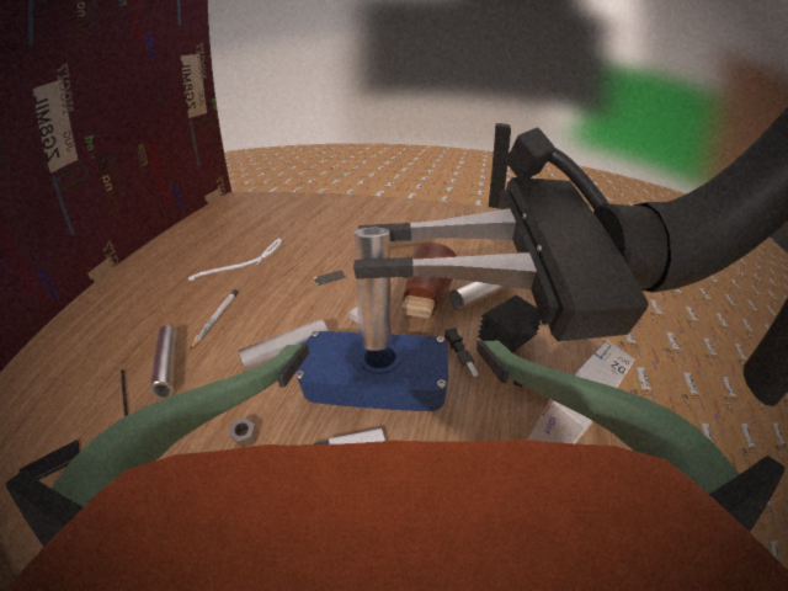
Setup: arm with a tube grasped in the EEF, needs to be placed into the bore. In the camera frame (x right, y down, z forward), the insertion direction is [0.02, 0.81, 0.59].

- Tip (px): (375, 341)
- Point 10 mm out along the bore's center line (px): (379, 347)
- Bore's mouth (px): (380, 356)
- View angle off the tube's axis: 57.3°
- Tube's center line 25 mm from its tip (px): (374, 311)
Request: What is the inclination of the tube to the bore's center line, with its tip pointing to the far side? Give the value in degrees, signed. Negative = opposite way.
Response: -11.4
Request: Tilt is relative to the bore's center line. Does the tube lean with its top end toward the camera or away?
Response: away
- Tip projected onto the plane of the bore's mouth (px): (377, 356)
